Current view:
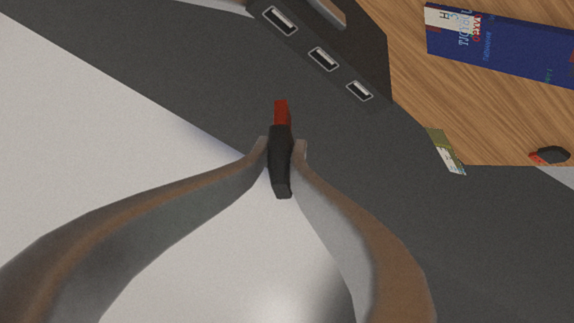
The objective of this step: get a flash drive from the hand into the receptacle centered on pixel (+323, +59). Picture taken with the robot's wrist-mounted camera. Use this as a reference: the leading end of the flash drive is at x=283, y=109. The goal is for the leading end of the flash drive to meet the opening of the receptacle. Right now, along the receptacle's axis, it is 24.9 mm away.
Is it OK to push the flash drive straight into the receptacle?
No. Swing the flash drive's tail end 3° left and 3° toward the camera, pivoting on its tip. Twist it 36° counterclockwise, as seen from its tail end. Shift the flash drive 14.3 mm right and 2.2 mm toward the camera. Then slide it straight in.

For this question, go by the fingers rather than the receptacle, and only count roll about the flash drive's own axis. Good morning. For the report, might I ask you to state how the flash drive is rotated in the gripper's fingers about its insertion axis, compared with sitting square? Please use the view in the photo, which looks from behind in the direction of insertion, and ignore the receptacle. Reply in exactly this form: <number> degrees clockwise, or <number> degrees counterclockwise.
8 degrees counterclockwise

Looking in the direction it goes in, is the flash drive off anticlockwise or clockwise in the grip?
anticlockwise

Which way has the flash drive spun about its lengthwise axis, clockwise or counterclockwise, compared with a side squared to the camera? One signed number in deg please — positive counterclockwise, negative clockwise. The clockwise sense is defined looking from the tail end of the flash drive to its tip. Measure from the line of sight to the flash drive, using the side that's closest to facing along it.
10
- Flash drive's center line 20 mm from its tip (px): x=282, y=156
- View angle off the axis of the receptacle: 44°
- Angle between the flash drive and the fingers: 41°
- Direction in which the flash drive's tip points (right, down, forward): [-0.04, -0.87, 0.48]
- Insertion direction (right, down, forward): [0.02, -0.84, 0.54]
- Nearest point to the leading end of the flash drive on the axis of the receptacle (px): x=322, y=108
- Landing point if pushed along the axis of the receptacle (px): x=287, y=60
